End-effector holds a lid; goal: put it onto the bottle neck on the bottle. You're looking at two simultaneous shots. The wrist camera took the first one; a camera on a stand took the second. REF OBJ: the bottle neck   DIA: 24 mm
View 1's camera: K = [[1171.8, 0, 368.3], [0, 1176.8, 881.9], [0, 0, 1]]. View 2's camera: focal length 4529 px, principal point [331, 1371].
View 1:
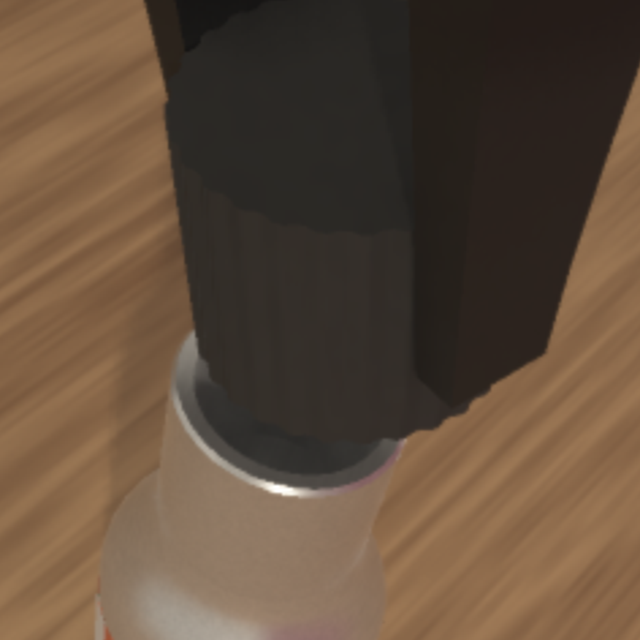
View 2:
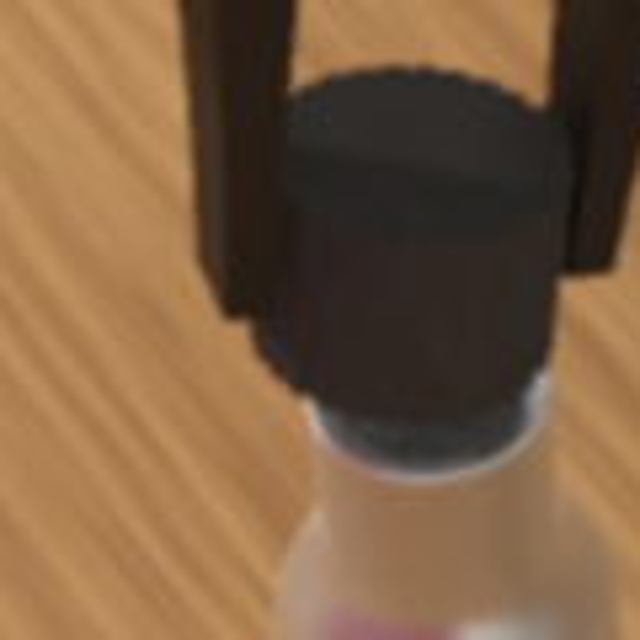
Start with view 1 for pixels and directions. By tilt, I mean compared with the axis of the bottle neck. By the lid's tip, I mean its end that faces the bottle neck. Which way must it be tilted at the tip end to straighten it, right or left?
left

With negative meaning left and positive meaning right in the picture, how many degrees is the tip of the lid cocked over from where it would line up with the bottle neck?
13°

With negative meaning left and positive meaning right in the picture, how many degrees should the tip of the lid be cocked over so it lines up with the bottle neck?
-13°

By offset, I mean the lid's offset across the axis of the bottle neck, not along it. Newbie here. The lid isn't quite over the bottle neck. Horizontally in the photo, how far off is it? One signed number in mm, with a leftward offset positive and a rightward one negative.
-3.8 mm

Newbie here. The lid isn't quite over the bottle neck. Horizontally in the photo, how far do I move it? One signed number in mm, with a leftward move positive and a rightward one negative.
+3.8 mm

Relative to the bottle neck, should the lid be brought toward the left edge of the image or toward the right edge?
It should be brought toward the left edge.
